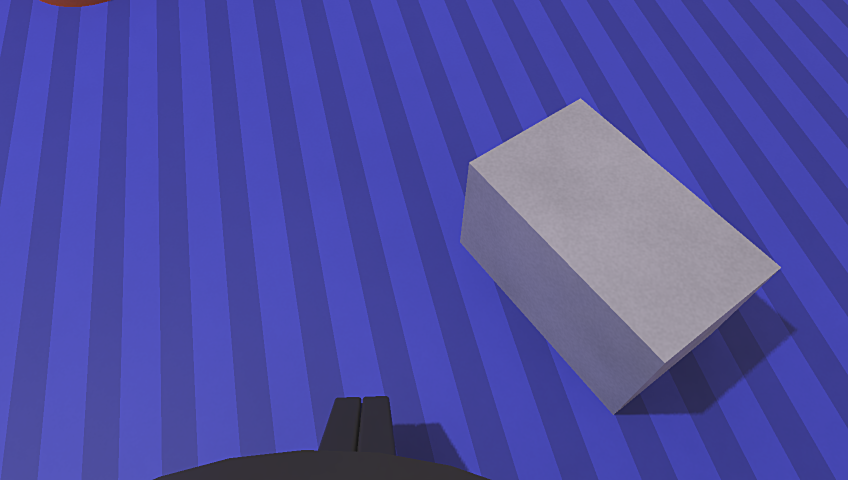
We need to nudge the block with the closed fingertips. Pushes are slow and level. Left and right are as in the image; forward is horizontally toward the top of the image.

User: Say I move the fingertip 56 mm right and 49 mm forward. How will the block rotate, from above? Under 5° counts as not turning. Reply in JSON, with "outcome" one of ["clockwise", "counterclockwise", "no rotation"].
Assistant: {"outcome": "clockwise"}

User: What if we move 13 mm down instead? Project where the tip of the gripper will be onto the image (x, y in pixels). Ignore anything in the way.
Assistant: [367, 439]
